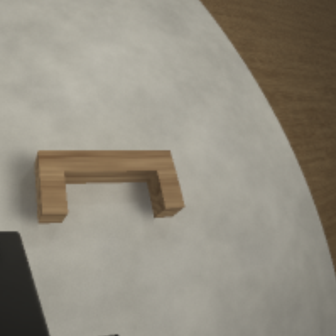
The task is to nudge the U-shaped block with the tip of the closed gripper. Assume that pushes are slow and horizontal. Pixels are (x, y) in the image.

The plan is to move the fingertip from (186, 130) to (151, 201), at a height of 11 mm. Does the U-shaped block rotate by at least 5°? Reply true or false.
true

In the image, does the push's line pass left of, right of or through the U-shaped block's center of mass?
Right of it

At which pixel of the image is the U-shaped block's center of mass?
(108, 177)

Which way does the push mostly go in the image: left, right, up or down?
down
